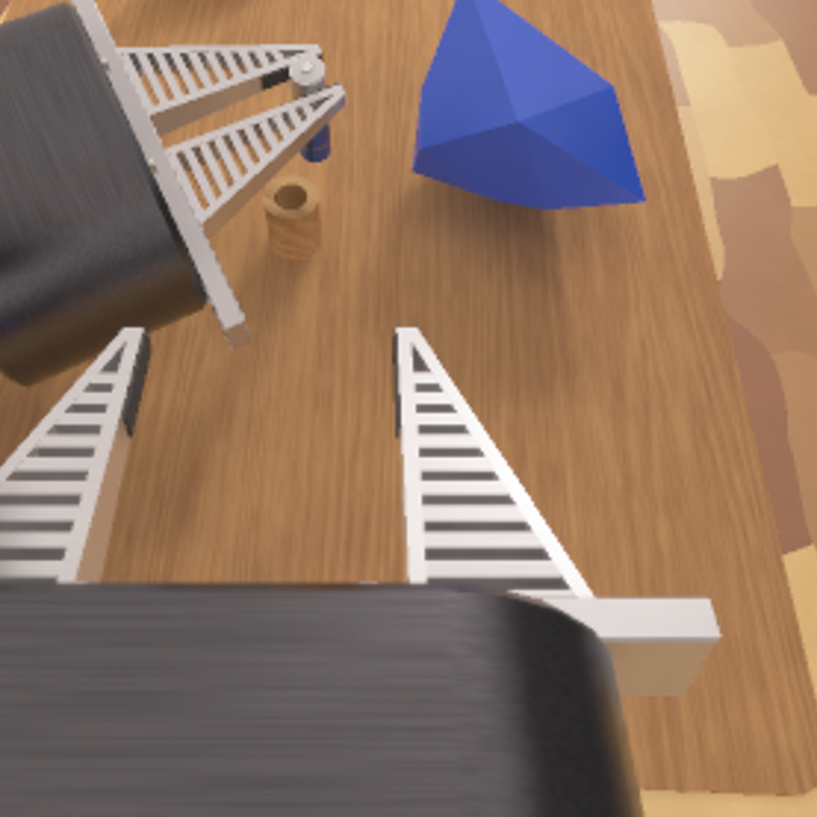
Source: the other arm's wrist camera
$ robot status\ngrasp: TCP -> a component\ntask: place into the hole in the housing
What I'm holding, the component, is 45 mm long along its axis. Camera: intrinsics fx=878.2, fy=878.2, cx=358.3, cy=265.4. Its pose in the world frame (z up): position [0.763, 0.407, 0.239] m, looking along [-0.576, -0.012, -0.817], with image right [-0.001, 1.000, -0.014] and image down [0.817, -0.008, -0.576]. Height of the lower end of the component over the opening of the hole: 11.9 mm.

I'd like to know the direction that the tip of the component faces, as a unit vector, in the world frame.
[-0.20, -0.01, -0.98]
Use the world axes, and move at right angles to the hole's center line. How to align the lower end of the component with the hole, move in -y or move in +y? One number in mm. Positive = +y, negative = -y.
-8.5
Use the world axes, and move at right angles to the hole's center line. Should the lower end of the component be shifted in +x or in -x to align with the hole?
+x
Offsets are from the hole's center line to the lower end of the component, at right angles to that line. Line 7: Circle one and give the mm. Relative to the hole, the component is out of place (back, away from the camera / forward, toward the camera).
Back, away from the camera, 9.2 mm
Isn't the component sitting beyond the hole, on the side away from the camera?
Yes
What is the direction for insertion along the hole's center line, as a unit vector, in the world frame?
[0.00, 0.00, -1.00]
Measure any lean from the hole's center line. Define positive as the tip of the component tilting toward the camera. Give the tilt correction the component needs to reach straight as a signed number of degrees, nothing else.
12
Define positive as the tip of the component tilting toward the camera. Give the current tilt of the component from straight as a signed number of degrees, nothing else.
-12
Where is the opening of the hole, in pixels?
(290, 197)
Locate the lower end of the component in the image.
(315, 149)
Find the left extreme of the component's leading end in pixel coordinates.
(300, 151)
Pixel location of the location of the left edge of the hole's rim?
(274, 198)
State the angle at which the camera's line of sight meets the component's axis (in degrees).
31°
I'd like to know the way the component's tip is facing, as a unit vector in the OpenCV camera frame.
[0.01, 0.40, 0.92]
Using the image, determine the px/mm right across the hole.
3.0
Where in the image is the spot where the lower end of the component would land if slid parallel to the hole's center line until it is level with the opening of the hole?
(317, 173)
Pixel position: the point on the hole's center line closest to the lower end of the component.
(288, 173)
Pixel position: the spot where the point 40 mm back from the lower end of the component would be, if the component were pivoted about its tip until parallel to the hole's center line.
(307, 56)
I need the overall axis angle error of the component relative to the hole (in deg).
12°
